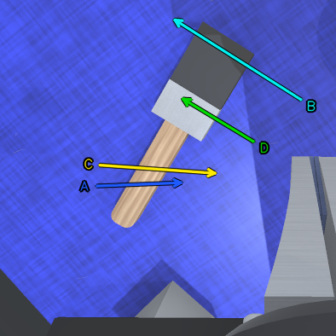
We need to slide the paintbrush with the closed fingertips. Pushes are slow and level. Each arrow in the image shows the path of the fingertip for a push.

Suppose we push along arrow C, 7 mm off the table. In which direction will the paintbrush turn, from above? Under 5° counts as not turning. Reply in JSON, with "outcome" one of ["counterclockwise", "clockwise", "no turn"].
{"outcome": "counterclockwise"}
